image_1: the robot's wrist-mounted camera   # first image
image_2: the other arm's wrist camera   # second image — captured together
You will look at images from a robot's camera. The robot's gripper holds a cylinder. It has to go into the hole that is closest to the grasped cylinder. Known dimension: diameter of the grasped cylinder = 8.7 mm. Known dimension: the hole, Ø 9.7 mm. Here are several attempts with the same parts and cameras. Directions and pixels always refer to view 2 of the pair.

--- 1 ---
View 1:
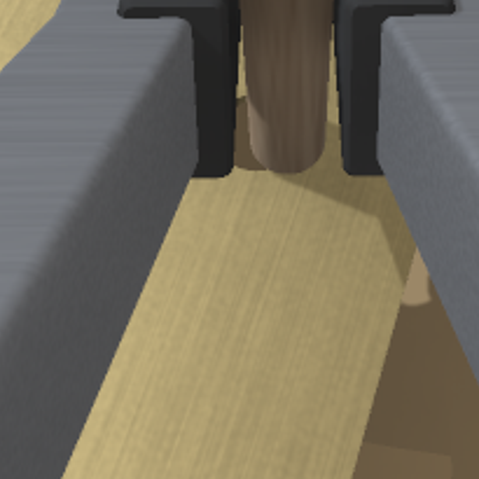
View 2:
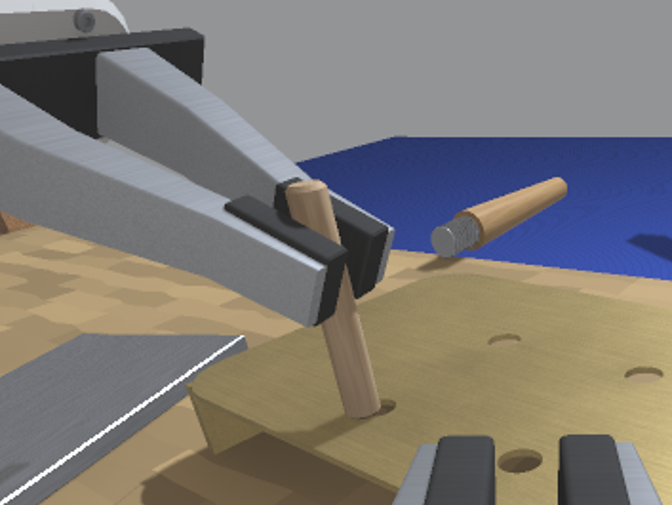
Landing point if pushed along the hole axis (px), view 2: [364, 414]

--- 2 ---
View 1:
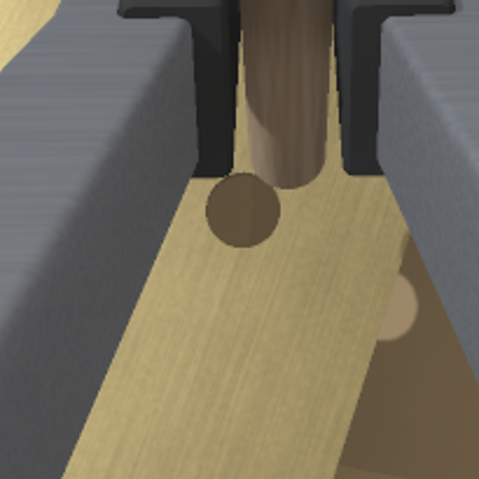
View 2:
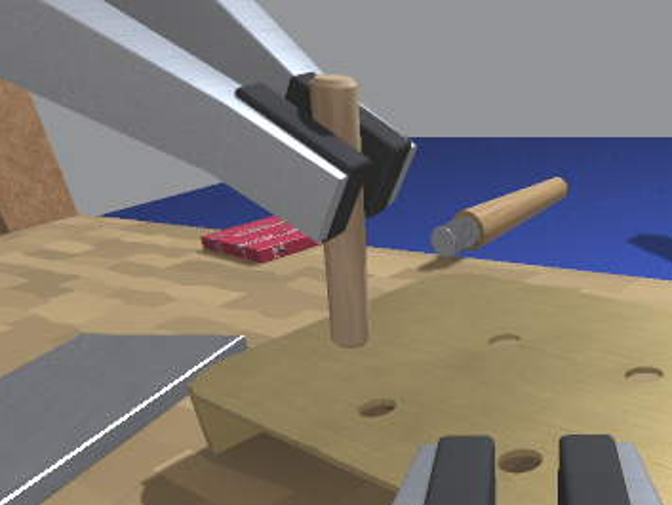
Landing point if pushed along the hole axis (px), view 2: [369, 419]
